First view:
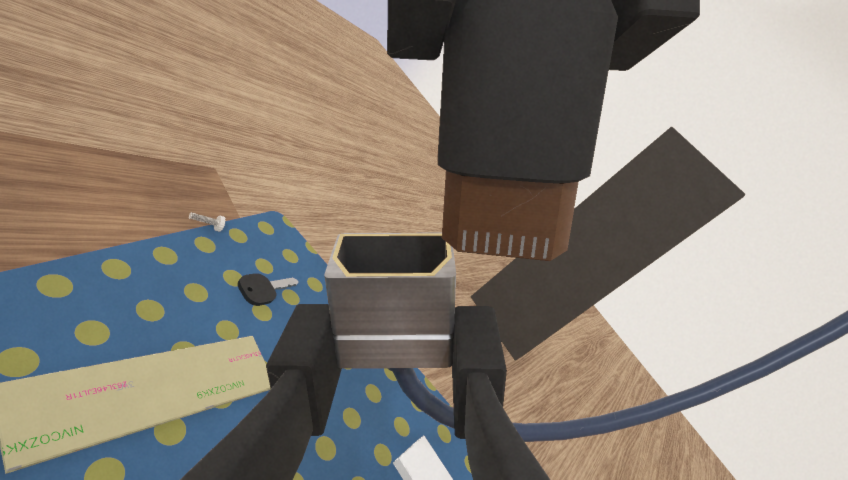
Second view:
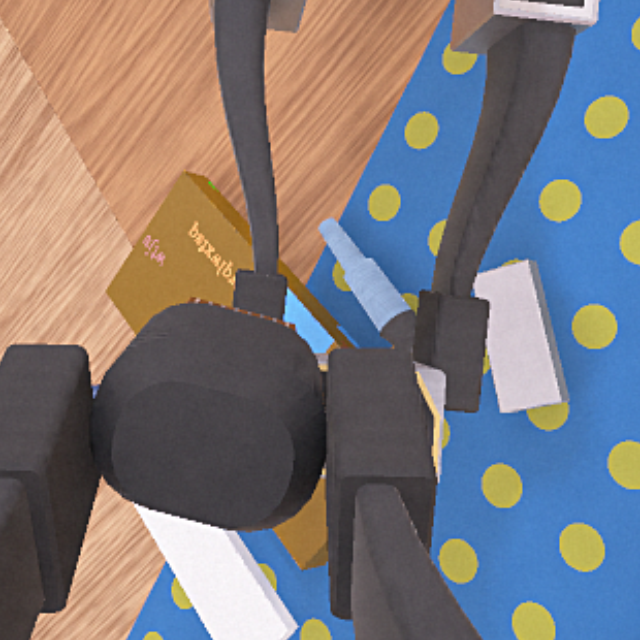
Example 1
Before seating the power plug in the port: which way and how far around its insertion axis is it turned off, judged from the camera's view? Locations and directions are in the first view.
clockwise 10°

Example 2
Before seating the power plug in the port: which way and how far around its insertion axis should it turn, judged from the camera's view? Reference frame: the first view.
counterclockwise 10°

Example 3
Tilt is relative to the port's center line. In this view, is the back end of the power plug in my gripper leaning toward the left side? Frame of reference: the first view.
No

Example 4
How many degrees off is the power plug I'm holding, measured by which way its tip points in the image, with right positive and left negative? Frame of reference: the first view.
-2°

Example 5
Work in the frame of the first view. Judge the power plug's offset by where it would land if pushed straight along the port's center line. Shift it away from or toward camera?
Away

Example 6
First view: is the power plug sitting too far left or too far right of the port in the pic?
too far right

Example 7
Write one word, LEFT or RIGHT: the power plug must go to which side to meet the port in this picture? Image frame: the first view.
LEFT

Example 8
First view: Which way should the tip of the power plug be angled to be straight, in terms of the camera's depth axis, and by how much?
Away from the camera, 10°

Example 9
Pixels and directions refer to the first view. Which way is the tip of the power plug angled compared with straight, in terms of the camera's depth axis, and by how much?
Toward the camera, 10°
